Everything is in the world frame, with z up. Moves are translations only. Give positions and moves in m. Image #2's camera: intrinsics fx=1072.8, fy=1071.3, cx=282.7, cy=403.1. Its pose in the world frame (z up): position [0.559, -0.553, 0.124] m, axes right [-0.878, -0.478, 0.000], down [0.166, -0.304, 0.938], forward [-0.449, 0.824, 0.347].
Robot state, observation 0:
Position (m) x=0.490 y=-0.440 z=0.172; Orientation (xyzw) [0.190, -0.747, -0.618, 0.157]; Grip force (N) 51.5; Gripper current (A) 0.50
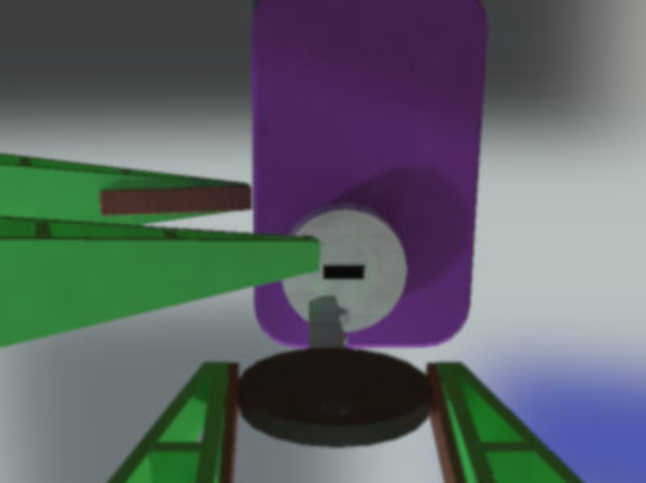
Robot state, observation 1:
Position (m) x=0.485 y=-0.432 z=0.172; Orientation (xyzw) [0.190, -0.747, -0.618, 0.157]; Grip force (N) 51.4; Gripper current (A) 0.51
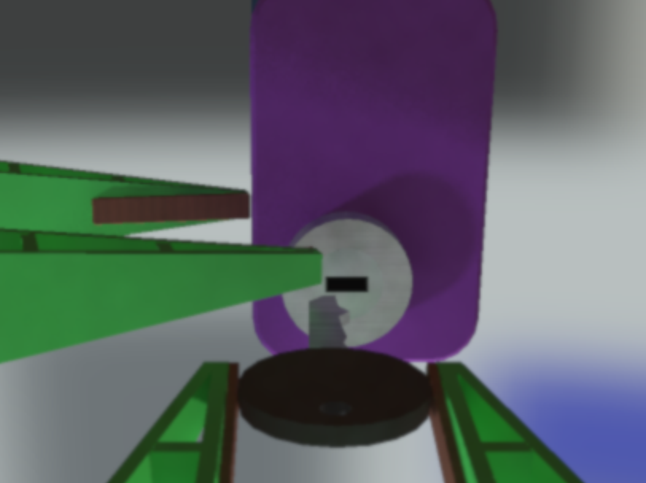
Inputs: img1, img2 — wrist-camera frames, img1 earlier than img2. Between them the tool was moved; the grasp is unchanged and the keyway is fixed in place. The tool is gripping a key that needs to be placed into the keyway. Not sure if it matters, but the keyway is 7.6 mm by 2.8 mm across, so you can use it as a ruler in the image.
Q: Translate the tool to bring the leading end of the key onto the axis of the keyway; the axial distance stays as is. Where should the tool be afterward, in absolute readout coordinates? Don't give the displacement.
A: x=0.482 y=-0.434 z=0.172
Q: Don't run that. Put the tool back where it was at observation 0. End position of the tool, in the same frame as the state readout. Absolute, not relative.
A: x=0.490 y=-0.440 z=0.172
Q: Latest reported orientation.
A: [0.190, -0.747, -0.618, 0.157]
